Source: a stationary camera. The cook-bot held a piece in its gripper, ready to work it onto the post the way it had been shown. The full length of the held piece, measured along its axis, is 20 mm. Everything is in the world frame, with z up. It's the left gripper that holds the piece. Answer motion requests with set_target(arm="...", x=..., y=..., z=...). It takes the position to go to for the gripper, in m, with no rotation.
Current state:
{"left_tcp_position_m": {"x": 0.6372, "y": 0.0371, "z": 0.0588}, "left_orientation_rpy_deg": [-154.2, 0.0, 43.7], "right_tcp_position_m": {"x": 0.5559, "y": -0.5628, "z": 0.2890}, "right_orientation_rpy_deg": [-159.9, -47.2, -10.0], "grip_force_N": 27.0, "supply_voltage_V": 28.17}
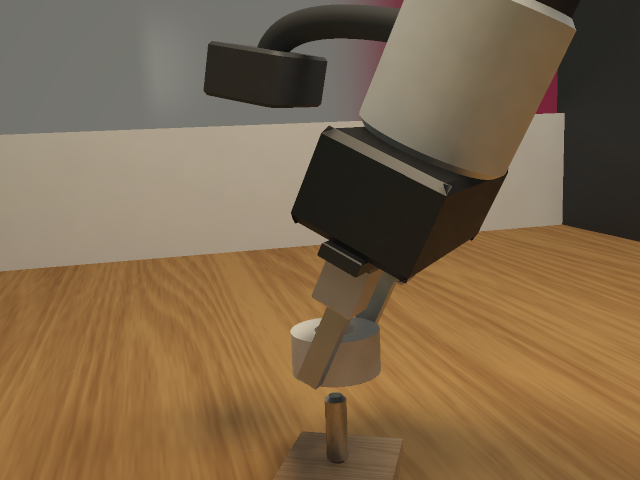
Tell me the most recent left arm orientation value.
[-154.2, 0.0, 43.7]
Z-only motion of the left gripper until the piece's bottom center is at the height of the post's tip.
set_target(arm="left", x=0.6372, y=0.0371, z=0.0465)
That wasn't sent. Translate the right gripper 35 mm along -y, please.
set_target(arm="right", x=0.5559, y=-0.5978, z=0.2890)
